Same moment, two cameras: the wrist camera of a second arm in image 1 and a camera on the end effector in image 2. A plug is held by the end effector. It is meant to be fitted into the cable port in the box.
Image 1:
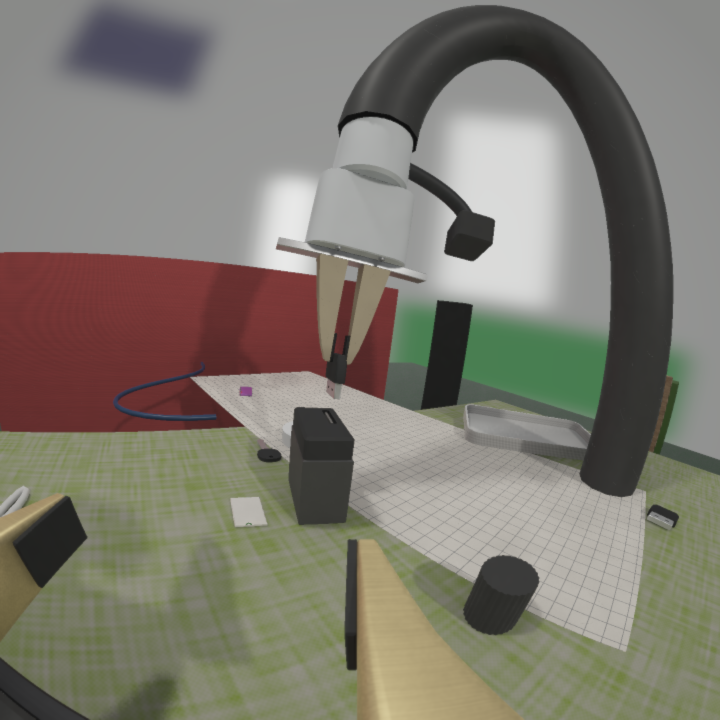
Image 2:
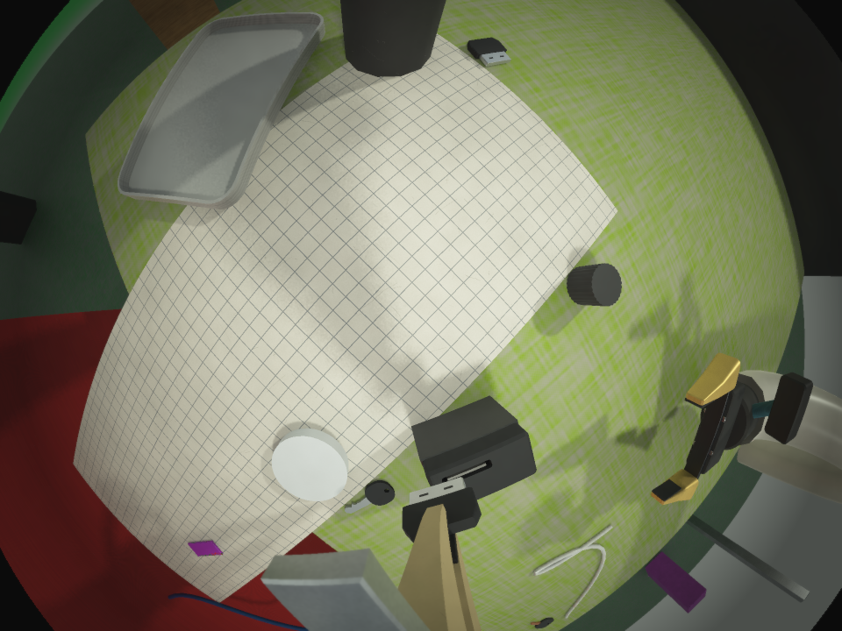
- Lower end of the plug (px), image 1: (332, 395)
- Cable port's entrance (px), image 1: (329, 416)
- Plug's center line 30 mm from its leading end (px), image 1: (337, 356)
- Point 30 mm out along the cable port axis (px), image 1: (333, 375)
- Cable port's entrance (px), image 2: (467, 473)
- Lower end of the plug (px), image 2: (436, 488)
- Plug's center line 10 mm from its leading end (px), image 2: (438, 500)
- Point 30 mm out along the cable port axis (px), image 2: (485, 506)
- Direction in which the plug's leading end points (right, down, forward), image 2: [-0.07, -0.09, 0.99]
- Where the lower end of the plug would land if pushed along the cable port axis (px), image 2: (433, 477)
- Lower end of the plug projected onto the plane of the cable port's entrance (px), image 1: (331, 408)

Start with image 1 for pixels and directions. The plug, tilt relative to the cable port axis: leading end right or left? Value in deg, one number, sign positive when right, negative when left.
0

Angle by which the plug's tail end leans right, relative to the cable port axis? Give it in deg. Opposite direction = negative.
0
